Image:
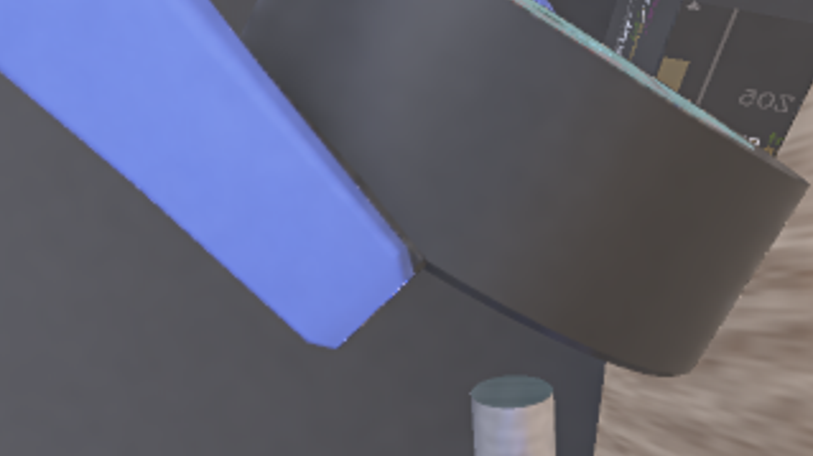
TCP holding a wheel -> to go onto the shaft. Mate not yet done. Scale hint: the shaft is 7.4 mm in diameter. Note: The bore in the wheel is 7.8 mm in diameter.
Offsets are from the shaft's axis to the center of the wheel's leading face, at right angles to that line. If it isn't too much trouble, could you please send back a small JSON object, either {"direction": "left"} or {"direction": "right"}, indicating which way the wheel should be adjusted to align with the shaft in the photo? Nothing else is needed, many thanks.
{"direction": "right"}
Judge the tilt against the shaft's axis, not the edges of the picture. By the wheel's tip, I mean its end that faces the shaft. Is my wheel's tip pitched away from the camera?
No.
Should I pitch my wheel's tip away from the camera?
Yes.
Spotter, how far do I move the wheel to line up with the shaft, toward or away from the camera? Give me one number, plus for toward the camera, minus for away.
+3.8 mm
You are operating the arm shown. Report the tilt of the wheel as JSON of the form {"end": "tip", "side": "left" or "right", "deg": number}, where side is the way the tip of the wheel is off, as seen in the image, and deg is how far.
{"end": "tip", "side": "left", "deg": 33}
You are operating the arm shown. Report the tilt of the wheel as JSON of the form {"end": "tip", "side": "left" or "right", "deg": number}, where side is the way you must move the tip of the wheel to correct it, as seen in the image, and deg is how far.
{"end": "tip", "side": "right", "deg": 33}
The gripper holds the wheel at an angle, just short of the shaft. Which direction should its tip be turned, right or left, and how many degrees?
Right, 33 degrees
